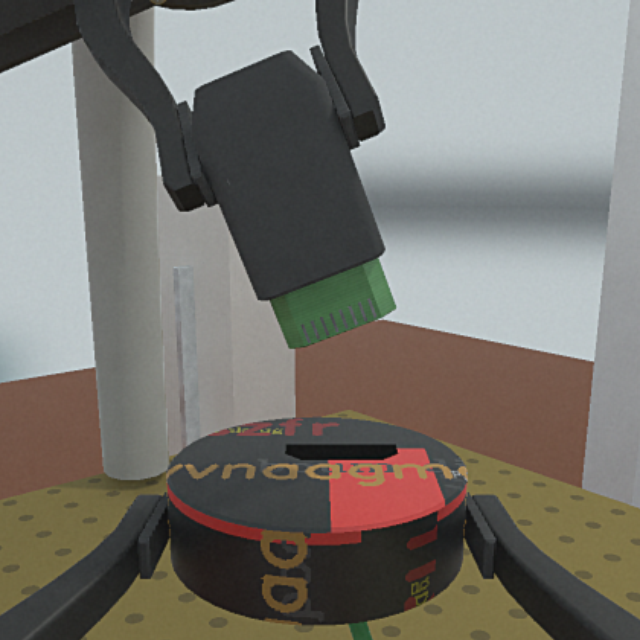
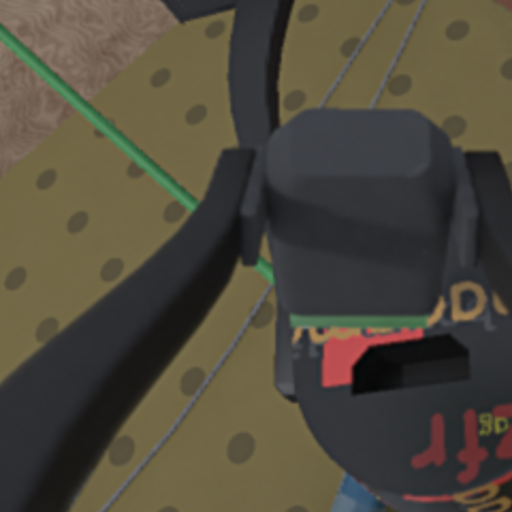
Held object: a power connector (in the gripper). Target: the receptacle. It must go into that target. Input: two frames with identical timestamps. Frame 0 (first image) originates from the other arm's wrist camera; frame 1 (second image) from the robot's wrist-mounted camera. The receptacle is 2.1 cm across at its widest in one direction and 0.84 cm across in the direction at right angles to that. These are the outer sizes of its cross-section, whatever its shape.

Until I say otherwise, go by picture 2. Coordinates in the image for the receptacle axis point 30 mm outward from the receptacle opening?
[343, 286]
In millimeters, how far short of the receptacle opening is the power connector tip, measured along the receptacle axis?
23.4 mm
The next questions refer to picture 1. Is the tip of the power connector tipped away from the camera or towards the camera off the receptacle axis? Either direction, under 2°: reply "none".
none
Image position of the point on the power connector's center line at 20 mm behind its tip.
[301, 221]
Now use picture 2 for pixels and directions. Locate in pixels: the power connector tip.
[359, 304]
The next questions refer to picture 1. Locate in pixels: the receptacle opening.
[341, 452]
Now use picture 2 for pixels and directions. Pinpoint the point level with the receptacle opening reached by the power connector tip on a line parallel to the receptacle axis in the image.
[409, 362]
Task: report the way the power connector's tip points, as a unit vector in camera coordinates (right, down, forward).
[0.00, 0.65, 0.76]
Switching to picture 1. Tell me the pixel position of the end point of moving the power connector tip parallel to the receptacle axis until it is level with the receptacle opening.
[341, 452]
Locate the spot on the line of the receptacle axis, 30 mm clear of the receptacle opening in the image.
[343, 291]
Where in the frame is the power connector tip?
[342, 328]
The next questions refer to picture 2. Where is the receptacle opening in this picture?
[409, 363]
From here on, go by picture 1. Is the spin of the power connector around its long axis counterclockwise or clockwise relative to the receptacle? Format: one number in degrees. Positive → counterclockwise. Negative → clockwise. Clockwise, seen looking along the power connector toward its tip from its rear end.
0
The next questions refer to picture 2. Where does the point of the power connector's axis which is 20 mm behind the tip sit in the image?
[359, 242]
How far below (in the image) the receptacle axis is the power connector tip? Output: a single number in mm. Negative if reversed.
-0.1
